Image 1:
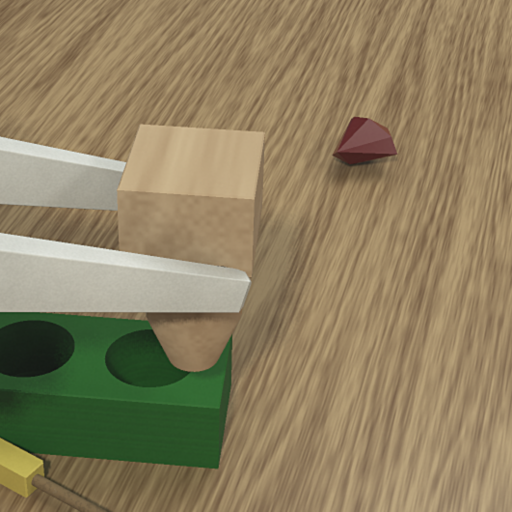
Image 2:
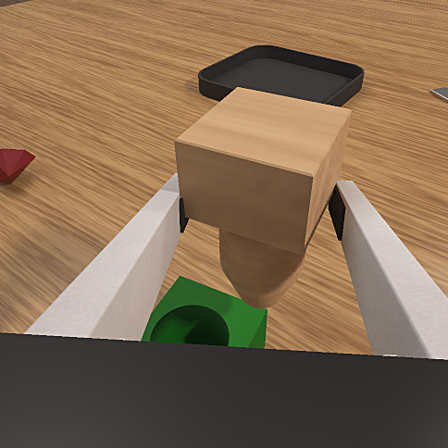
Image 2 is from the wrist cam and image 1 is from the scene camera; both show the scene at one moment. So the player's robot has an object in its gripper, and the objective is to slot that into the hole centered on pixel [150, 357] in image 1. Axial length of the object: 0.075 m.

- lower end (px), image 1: [193, 355]
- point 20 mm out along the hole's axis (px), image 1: [149, 312]
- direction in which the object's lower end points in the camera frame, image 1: [-0.02, 0.84, 0.55]
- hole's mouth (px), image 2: [189, 337]
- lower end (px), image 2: [260, 291]
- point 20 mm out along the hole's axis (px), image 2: [186, 307]
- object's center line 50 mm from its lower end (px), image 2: [265, 191]
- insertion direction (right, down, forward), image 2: [-0.01, 0.80, 0.60]
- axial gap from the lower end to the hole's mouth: 21.4 mm
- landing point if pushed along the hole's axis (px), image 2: [258, 323]
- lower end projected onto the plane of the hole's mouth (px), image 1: [193, 404]
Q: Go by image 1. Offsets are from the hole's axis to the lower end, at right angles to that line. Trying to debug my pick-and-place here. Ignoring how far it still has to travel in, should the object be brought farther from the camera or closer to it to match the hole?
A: Farther
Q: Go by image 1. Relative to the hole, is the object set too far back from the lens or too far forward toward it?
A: Too far forward toward the lens, 25.7 mm.
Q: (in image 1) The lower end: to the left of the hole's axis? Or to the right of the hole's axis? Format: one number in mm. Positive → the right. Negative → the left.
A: 14.7
